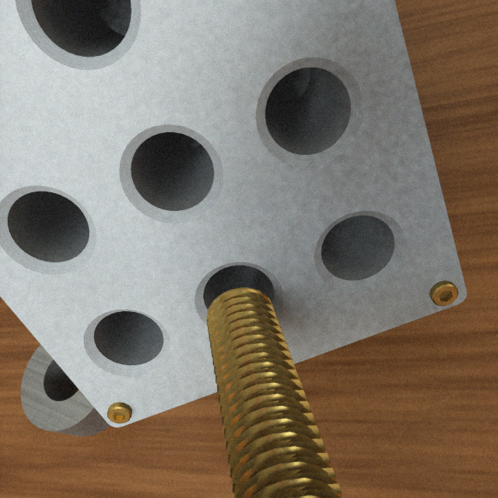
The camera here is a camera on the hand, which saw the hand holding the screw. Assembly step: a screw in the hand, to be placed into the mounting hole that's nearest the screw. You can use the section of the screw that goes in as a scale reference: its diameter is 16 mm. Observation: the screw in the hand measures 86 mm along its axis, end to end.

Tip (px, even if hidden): [239, 314]
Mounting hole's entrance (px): [239, 300]
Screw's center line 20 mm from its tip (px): [255, 376]
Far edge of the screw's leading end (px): [241, 338]
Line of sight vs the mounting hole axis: 35°
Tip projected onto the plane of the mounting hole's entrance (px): [239, 301]
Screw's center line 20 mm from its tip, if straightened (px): [243, 376]
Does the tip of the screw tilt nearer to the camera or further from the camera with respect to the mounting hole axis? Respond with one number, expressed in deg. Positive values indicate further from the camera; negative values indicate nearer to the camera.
-1
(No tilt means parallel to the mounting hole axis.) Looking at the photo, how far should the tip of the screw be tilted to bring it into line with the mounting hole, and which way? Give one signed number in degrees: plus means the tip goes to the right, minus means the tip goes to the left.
7°
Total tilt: 7°
